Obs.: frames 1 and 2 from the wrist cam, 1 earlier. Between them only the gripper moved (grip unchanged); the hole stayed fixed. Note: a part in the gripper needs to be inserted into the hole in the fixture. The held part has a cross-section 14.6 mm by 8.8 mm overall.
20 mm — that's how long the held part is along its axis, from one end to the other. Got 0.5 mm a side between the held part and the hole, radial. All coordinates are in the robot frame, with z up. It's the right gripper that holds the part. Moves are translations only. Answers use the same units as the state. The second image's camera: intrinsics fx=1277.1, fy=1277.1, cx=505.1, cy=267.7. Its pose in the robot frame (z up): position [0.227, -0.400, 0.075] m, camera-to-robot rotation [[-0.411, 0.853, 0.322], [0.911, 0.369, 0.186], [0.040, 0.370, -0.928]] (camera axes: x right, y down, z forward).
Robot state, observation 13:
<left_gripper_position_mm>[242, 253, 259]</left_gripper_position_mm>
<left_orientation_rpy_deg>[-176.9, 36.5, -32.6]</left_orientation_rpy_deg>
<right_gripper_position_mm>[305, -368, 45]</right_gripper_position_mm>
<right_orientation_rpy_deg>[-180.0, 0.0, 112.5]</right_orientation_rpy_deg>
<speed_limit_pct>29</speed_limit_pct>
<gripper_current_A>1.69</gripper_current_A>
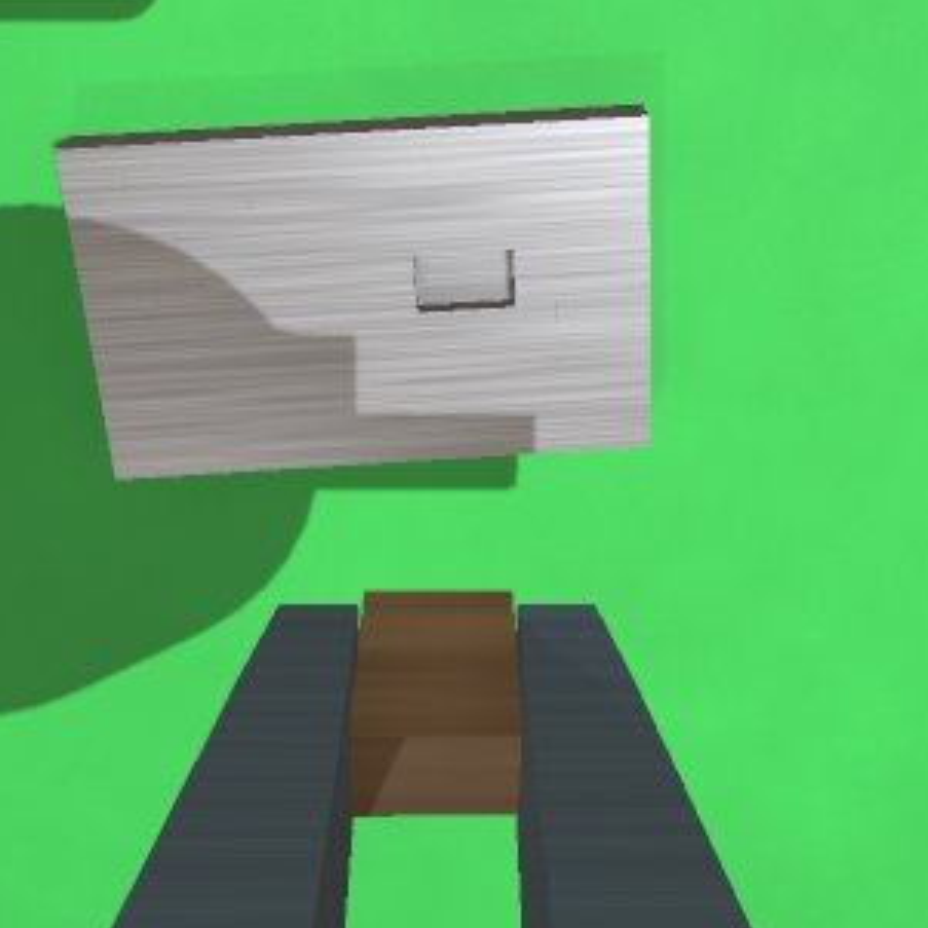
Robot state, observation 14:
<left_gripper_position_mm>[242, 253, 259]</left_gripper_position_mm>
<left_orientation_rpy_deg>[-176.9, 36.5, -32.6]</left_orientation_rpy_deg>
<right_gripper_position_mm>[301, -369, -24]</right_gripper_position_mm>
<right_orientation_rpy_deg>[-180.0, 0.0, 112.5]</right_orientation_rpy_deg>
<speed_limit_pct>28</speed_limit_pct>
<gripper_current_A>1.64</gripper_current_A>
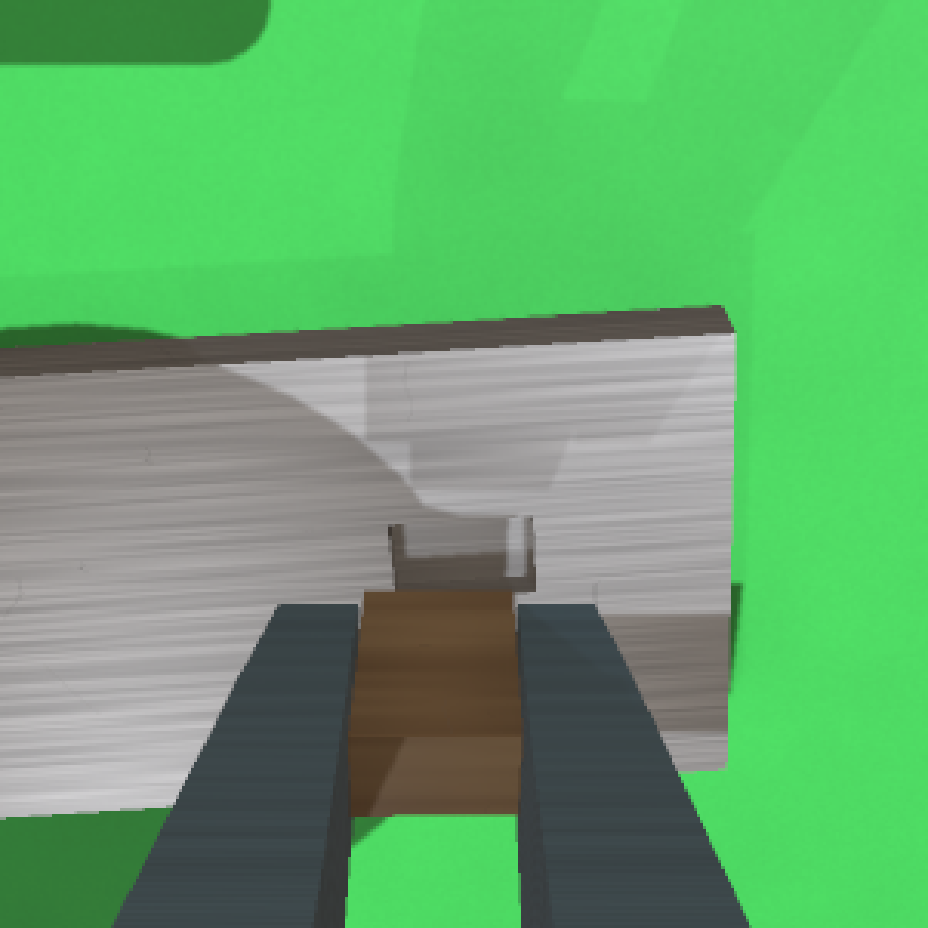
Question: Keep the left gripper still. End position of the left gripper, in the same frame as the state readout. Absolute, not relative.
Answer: [242, 253, 259]

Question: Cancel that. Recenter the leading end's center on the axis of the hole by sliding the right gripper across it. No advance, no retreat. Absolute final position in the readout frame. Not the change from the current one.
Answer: [300, -367, -24]

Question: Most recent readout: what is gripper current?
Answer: 1.64 A
